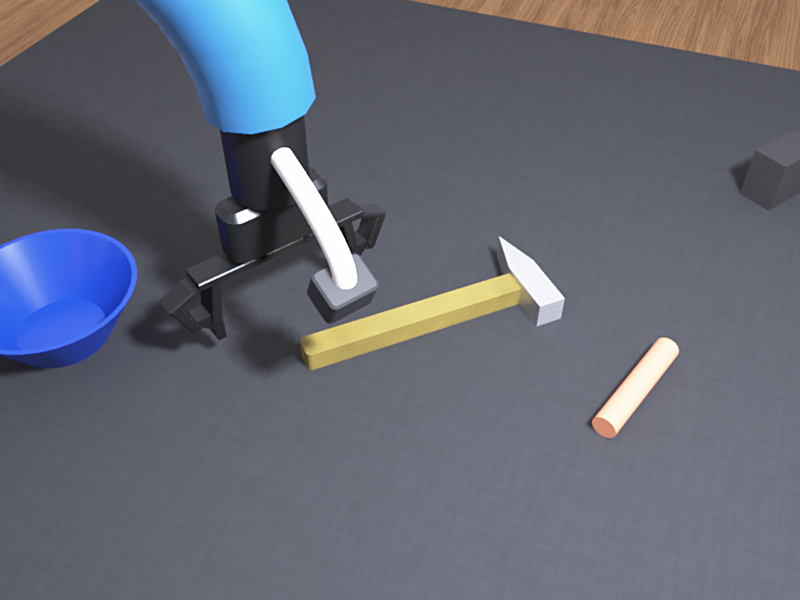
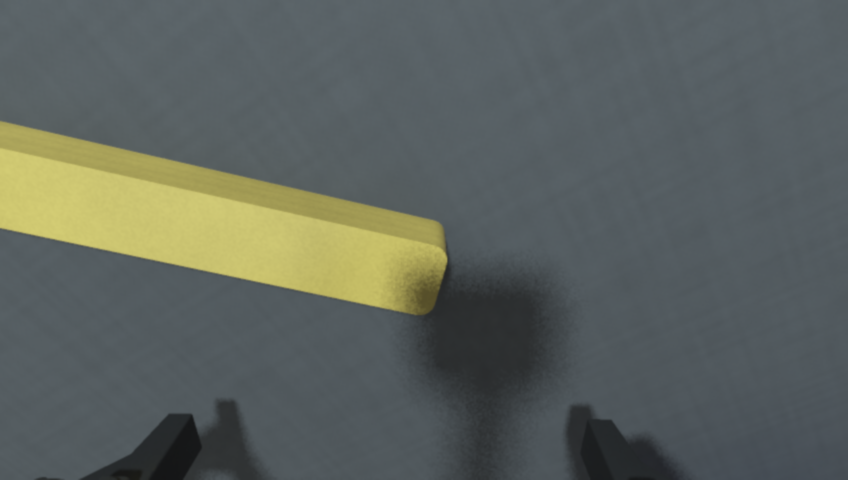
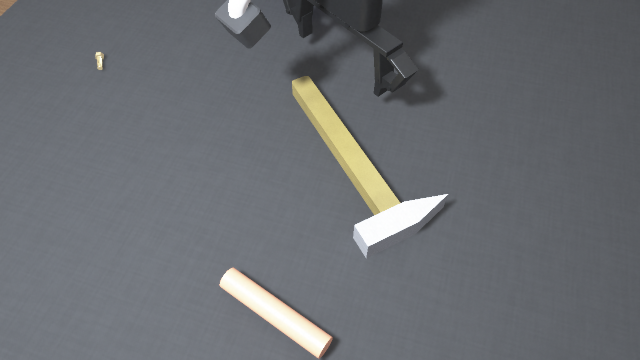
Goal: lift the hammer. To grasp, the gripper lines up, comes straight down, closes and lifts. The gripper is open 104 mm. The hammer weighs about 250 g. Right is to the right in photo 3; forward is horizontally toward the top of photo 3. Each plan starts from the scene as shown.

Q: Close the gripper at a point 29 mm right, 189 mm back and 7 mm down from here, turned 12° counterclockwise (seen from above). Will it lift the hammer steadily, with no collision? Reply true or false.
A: true

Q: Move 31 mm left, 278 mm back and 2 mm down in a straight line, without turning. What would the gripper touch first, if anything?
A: The hammer

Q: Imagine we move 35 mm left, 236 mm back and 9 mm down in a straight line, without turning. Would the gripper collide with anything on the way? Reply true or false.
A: true
